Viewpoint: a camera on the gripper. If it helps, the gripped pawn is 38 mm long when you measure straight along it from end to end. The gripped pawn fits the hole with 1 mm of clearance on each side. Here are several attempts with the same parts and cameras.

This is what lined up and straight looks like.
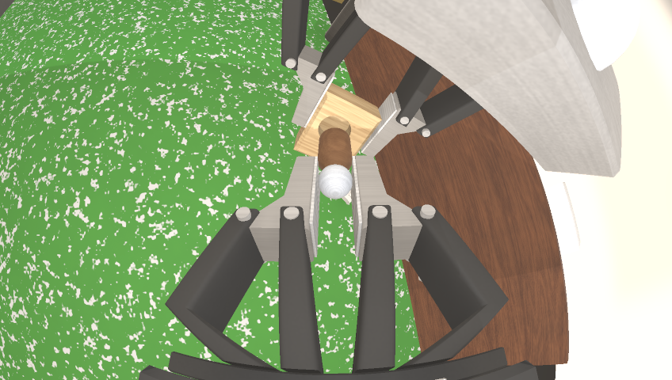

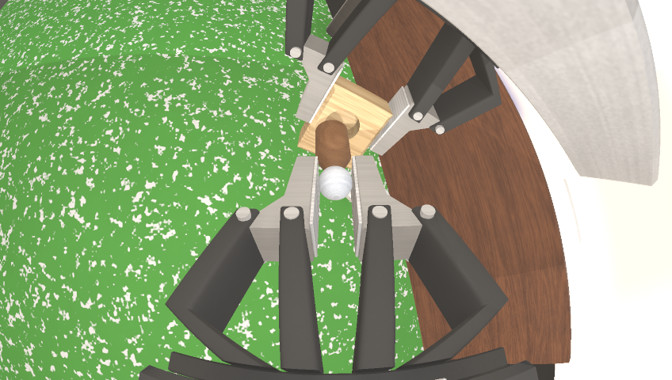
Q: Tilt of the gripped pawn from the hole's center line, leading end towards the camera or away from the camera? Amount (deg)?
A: Towards, 11°
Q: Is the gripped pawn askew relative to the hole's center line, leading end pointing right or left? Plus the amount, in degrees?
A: Left, 3°
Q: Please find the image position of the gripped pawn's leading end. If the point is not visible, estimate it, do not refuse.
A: (331, 131)
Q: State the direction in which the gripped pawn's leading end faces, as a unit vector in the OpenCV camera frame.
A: [-0.06, -0.82, 0.57]

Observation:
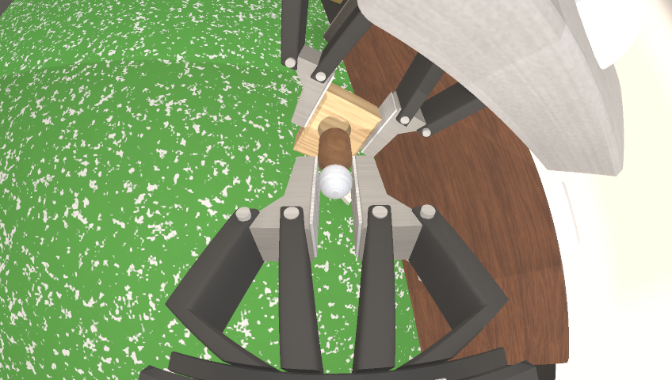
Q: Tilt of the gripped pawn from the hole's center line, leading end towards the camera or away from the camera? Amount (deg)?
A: 0°
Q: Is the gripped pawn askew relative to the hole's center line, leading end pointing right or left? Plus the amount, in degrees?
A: 0°
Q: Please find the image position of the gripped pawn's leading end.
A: (334, 140)
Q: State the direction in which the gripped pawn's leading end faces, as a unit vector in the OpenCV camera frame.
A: [-0.01, -0.68, 0.73]

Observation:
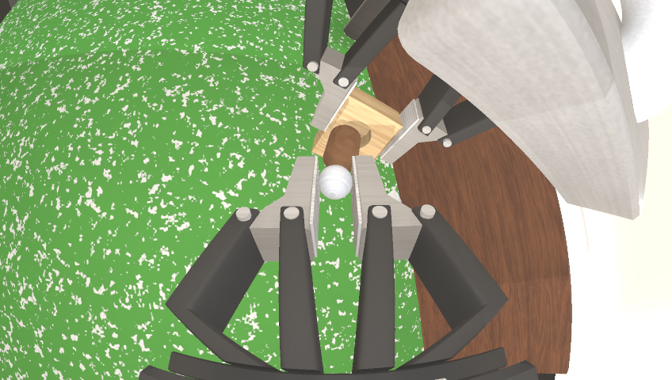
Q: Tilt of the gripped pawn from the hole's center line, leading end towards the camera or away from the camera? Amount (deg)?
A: Towards, 3°
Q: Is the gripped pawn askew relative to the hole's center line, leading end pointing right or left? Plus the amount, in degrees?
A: Right, 6°
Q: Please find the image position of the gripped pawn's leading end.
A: (345, 137)
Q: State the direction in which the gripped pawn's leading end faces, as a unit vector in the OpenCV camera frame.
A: [0.16, -0.73, 0.66]

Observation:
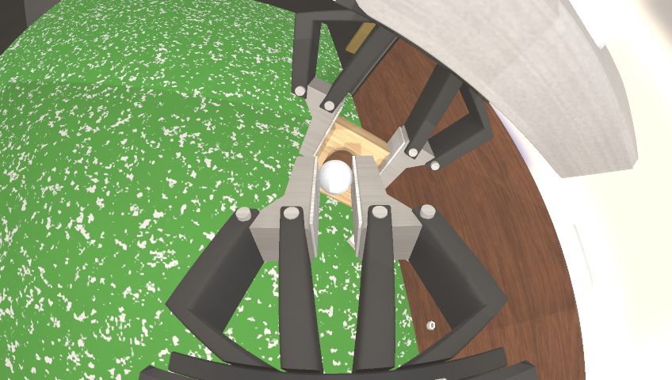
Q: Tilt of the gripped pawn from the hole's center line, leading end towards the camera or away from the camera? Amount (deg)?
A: Away, 16°
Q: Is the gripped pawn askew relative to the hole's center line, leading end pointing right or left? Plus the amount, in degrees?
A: Right, 4°
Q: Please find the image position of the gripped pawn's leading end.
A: (341, 164)
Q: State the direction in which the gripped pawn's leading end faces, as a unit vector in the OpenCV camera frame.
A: [0.11, -0.26, 0.96]

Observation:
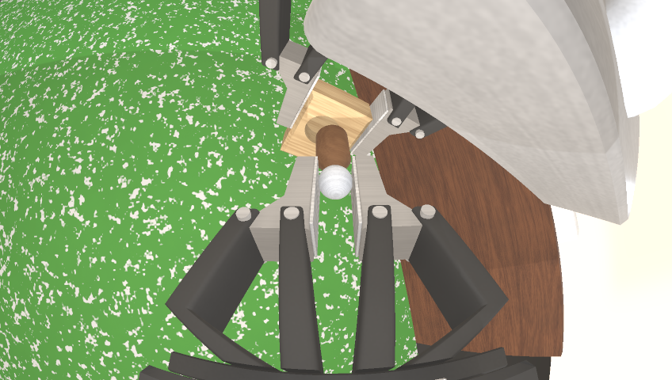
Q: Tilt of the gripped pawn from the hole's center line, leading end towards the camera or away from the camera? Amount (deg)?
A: 0°
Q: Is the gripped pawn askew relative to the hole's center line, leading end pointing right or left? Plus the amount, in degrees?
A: Left, 3°
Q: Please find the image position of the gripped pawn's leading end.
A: (331, 137)
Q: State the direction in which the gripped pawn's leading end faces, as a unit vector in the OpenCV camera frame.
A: [-0.06, -0.74, 0.67]

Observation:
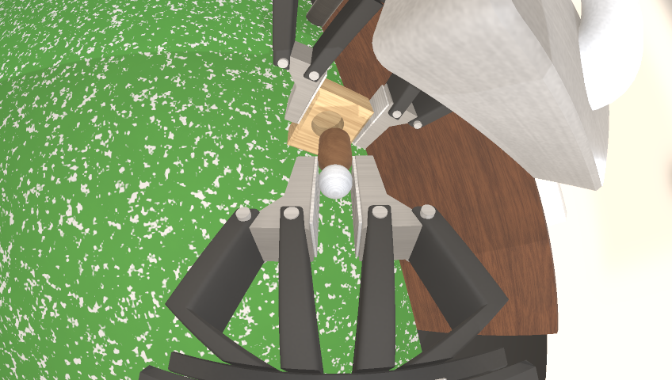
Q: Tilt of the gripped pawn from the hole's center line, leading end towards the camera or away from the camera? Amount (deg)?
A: Away, 6°
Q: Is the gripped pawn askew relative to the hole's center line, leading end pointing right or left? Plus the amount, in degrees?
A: Right, 4°
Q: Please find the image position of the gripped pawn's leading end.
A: (334, 140)
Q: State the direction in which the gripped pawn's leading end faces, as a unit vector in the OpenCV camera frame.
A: [-0.01, -0.68, 0.73]

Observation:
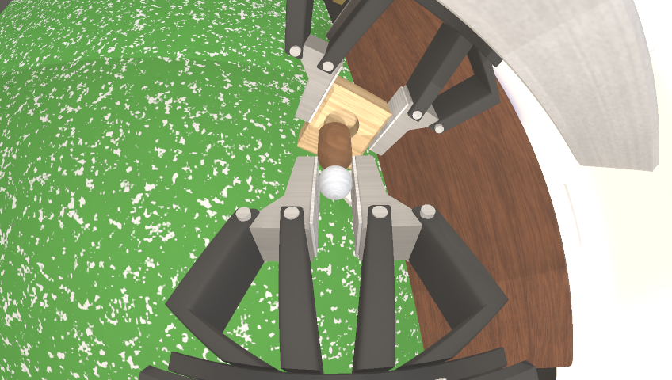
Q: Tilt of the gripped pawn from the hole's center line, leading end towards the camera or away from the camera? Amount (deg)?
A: Towards, 9°
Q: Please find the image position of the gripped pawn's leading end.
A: (334, 134)
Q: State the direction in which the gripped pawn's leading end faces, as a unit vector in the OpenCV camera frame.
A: [-0.01, -0.79, 0.62]
